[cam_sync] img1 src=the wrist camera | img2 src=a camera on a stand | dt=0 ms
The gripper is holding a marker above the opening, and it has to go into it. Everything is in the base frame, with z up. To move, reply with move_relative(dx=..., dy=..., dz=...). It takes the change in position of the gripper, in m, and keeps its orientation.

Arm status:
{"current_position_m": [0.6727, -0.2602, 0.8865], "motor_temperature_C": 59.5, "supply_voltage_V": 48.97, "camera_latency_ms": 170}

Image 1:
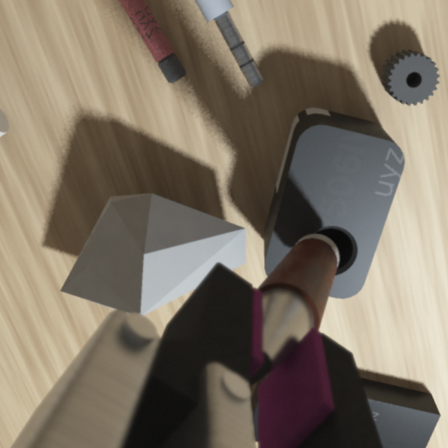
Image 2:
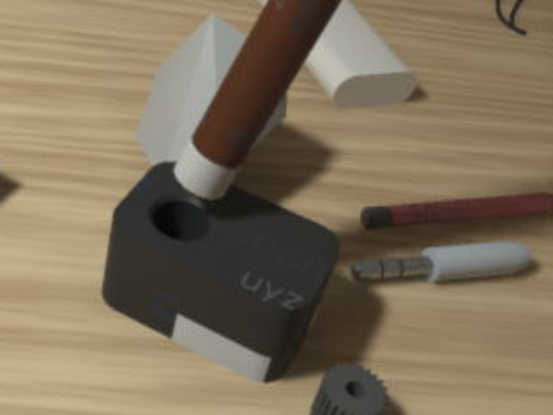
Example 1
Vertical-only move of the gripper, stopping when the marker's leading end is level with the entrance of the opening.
move_relative(dx=0.0000, dy=0.0000, dz=-0.0099)
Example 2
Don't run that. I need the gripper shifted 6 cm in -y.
move_relative(dx=0.0000, dy=-0.0600, dz=0.0000)
